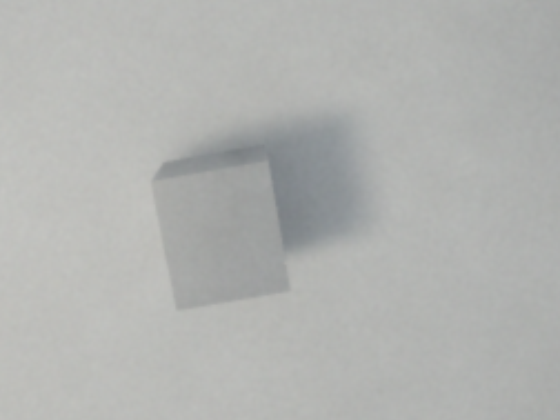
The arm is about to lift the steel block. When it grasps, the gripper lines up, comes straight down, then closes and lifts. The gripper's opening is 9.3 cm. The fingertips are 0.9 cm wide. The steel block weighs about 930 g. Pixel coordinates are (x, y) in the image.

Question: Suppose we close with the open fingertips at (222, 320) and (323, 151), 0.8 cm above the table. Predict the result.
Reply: It slips out as the fingers close.
